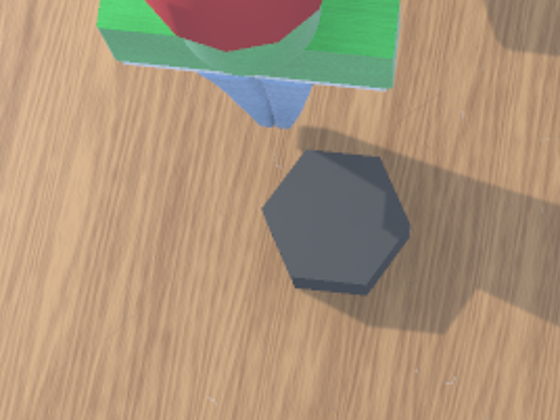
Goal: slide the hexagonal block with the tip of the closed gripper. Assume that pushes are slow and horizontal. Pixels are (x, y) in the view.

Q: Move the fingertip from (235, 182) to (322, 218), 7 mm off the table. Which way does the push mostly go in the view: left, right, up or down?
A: right

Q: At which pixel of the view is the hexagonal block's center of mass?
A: (336, 223)

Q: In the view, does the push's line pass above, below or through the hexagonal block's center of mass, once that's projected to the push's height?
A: Through it

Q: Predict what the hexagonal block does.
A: It slides along with almost no turn.
